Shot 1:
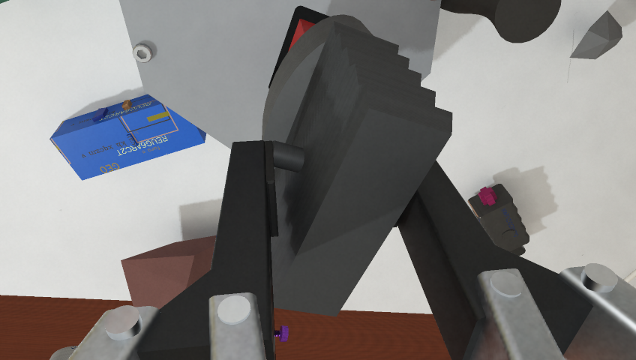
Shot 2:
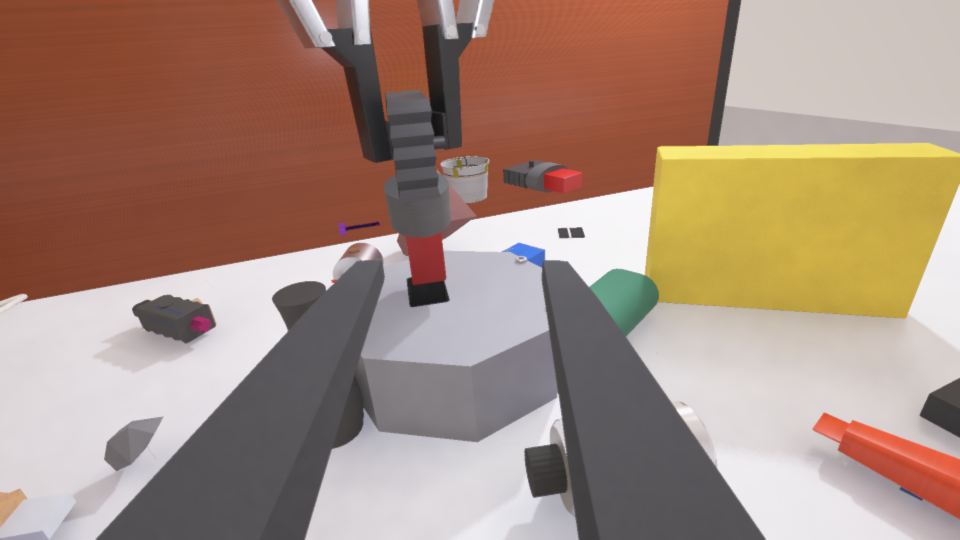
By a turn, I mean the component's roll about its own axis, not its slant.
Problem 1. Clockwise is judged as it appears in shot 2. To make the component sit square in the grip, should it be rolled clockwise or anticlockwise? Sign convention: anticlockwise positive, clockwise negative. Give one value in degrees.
21
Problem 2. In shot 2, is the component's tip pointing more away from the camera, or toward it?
away
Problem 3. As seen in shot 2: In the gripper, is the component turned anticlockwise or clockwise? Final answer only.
clockwise
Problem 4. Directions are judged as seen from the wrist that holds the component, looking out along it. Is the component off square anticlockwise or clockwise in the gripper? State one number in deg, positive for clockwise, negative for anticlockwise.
21
